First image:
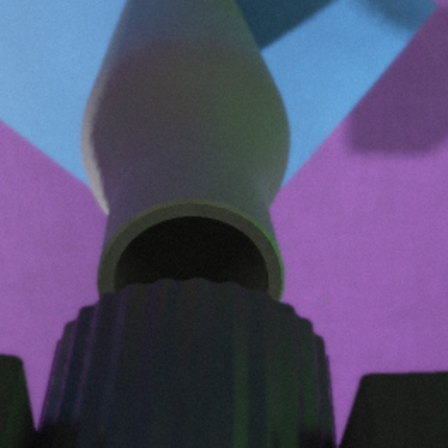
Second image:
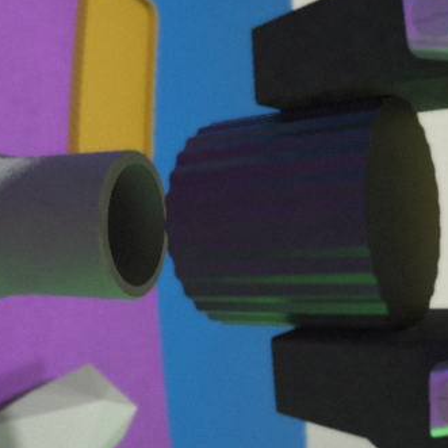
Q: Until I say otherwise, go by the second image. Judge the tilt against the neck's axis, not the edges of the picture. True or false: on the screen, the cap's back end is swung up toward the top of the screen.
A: True
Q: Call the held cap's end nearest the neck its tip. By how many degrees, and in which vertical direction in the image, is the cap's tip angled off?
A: 3° down
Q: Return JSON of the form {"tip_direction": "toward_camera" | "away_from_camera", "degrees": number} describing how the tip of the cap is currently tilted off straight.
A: {"tip_direction": "away_from_camera", "degrees": 16}
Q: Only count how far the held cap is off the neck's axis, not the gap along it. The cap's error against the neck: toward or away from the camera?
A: Toward
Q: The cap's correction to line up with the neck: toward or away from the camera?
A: Away
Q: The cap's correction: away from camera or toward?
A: Away from the camera.
